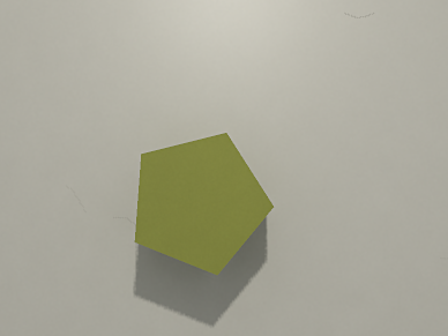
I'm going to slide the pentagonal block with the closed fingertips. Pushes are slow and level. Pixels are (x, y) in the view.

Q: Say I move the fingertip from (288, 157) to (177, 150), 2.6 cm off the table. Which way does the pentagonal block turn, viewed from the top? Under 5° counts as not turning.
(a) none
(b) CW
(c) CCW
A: c
